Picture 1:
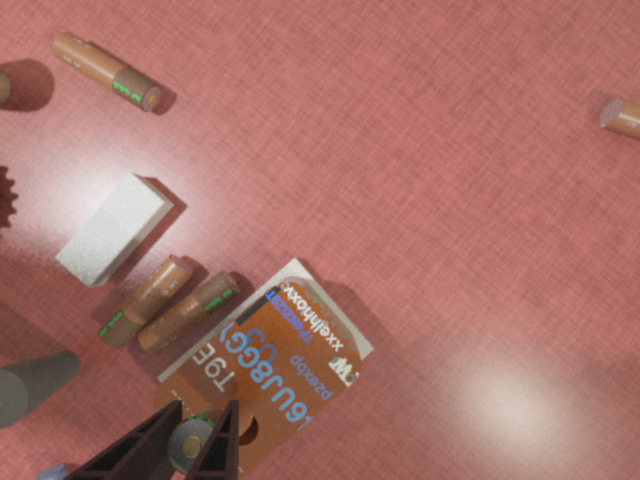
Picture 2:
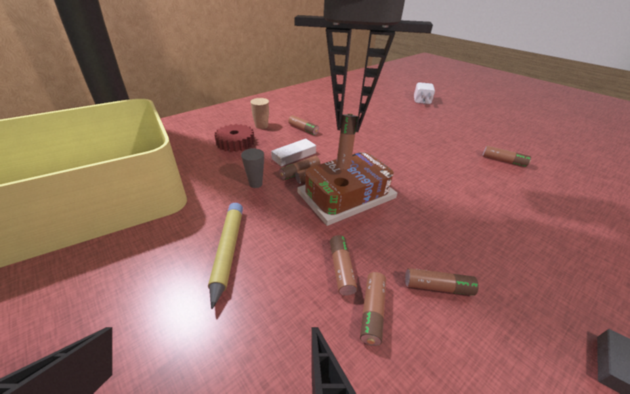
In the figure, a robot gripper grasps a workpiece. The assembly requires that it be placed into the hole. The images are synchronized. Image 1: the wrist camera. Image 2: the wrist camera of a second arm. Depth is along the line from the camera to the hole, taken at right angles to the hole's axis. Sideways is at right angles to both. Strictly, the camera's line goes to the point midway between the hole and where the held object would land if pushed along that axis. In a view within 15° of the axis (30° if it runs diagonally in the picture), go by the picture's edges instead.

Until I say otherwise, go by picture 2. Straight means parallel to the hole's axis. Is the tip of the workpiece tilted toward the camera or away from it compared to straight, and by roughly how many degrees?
Toward the camera, 17°
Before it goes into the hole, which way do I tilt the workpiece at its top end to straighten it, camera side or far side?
Camera side
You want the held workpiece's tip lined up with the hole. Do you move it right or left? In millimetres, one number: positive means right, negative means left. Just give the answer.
0
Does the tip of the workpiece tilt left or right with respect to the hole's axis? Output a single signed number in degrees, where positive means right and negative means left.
-1
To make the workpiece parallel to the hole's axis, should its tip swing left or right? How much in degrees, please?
Right, 1°
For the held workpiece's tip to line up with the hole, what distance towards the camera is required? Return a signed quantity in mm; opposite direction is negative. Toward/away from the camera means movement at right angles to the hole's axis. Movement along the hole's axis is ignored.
+11
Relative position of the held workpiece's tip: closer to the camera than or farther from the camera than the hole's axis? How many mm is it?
Farther, 11 mm
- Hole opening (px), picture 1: [241, 428]
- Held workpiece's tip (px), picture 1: [235, 414]
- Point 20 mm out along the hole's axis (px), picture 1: [229, 456]
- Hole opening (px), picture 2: [341, 182]
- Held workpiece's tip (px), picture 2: [343, 167]
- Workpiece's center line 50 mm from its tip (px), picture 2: [350, 115]
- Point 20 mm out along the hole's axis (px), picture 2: [343, 164]
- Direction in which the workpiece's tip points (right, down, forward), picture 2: [-0.08, 0.92, 0.38]
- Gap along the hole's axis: 10 mm
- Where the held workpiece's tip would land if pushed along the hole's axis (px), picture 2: [342, 175]
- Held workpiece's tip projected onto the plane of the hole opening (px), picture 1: [240, 403]
